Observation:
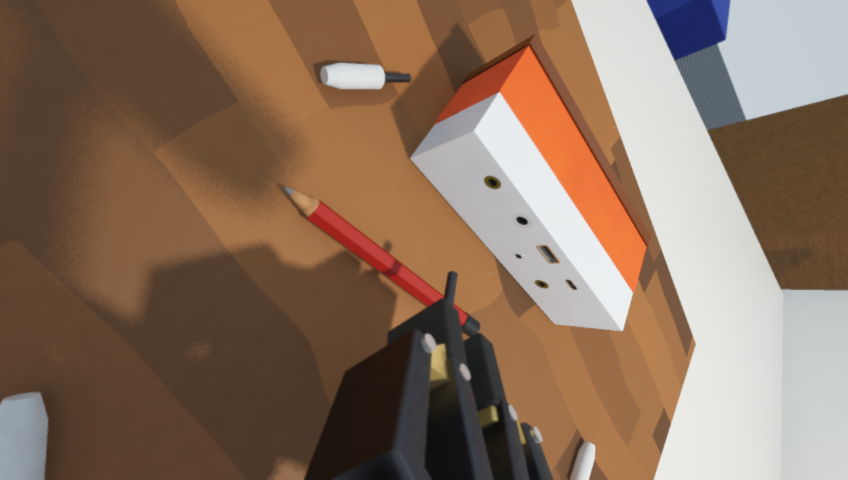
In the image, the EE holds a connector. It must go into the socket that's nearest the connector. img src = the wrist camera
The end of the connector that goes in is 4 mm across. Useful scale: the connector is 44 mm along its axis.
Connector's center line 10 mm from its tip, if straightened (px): (441, 293)
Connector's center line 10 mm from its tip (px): (449, 296)
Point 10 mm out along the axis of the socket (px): (483, 198)
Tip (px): (452, 272)

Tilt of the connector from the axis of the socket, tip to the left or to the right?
Left

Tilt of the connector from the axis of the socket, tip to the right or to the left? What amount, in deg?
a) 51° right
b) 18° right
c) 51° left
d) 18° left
d
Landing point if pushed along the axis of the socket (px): (496, 191)
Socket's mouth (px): (492, 182)

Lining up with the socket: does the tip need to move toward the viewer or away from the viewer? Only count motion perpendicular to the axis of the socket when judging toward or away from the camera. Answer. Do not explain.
Toward

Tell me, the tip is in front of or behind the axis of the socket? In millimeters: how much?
Behind, 4.1 mm
